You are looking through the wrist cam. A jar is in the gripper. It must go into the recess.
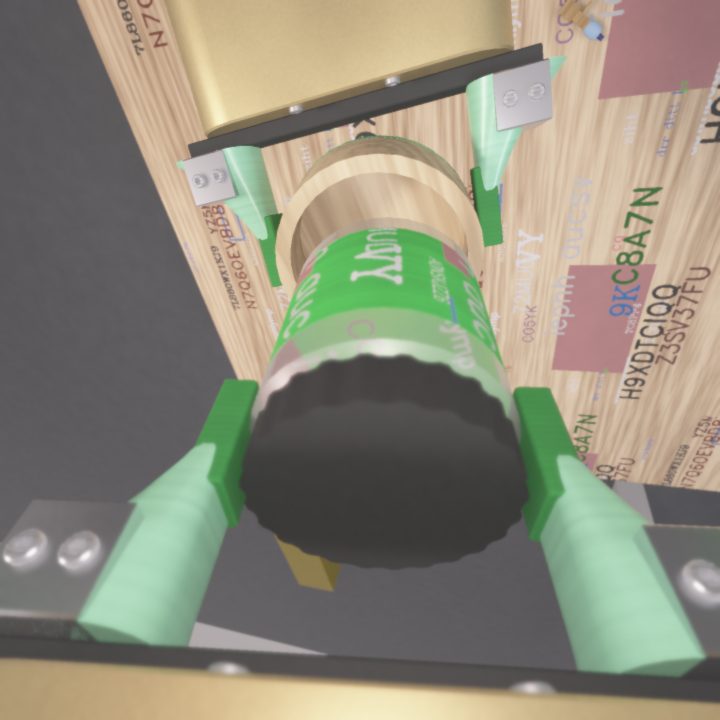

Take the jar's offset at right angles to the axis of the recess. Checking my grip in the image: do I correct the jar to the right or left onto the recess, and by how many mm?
Left, 3.5 mm

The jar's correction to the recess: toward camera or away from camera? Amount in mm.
Away from camera, 0.7 mm.
